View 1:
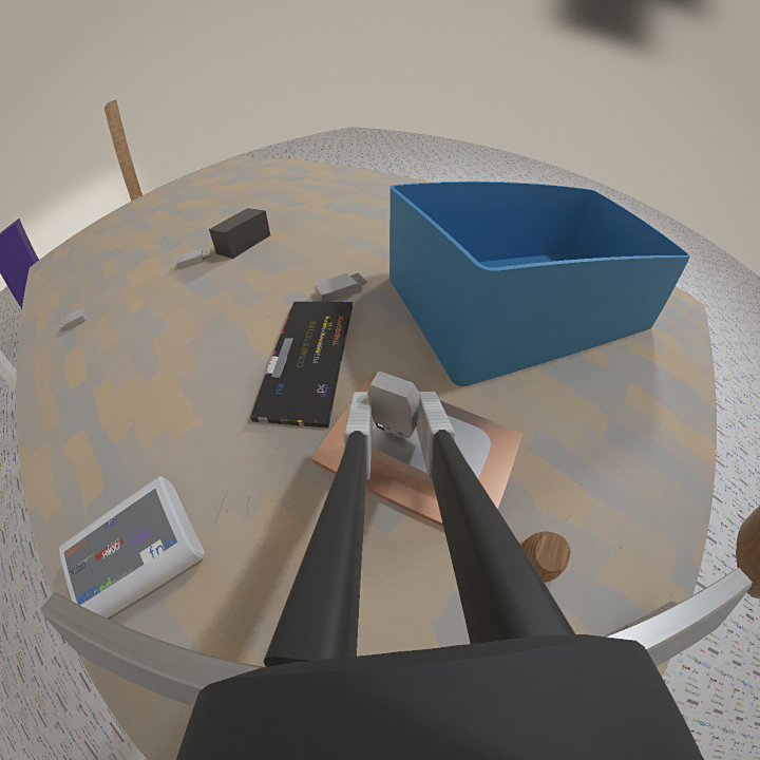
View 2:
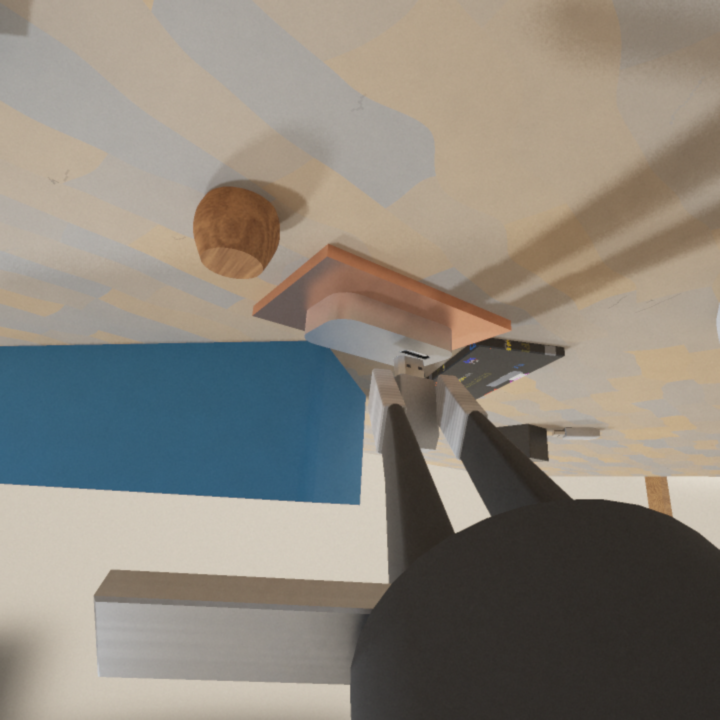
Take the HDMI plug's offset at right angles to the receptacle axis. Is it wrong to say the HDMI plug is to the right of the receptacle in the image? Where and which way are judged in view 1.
No
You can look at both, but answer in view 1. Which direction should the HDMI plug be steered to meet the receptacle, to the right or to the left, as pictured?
It should be steered to the left.
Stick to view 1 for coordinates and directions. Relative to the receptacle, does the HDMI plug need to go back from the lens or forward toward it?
Back from the lens, 3.9 mm.
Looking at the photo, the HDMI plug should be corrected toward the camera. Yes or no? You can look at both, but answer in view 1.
No
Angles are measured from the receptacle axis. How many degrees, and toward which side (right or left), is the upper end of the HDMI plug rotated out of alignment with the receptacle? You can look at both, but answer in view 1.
4° to the left
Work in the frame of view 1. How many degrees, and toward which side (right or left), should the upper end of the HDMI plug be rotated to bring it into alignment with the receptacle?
4° to the right
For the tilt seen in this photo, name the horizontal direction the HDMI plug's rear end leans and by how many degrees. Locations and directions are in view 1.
Left, 4°
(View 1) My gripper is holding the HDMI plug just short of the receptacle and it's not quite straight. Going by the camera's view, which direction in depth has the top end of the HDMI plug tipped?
Toward the camera
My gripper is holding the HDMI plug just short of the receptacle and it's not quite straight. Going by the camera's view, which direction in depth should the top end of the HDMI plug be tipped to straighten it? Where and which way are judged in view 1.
Away from the camera
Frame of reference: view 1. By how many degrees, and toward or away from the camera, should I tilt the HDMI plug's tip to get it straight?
5 degrees, toward the camera.
